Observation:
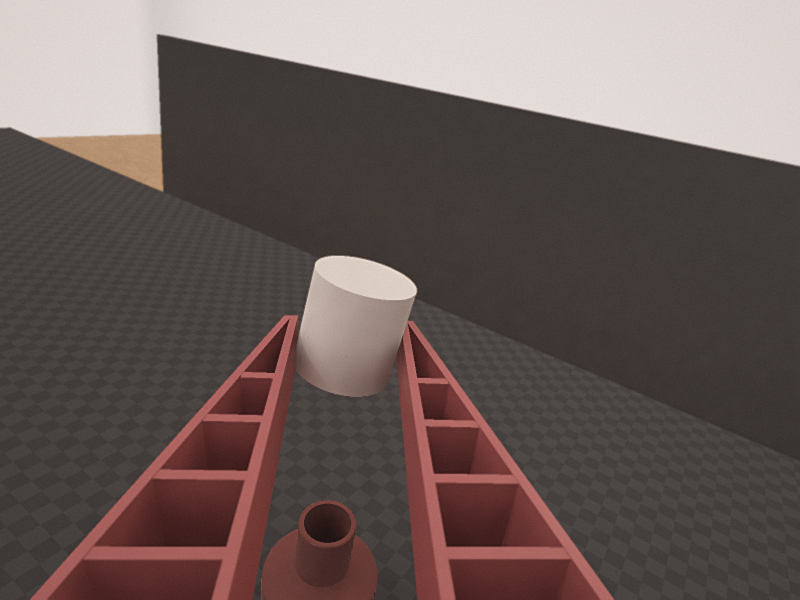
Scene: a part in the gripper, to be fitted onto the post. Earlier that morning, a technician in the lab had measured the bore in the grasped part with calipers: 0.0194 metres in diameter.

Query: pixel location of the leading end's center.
(341, 368)

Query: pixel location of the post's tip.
(327, 522)

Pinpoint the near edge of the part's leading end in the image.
(337, 395)

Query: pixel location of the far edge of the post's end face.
(330, 499)

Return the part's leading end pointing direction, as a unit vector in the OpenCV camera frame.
[-0.27, 0.89, 0.36]

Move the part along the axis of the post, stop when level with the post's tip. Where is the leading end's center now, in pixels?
(319, 538)

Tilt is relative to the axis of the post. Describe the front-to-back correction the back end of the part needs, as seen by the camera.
Leaning toward the camera

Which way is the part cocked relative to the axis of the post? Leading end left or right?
left

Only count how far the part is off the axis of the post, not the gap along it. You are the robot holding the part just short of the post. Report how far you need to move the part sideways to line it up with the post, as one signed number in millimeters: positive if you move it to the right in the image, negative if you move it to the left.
+2 mm

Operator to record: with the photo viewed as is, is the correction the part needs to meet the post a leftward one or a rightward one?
Rightward

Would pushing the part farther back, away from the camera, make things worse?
No

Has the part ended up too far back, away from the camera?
No
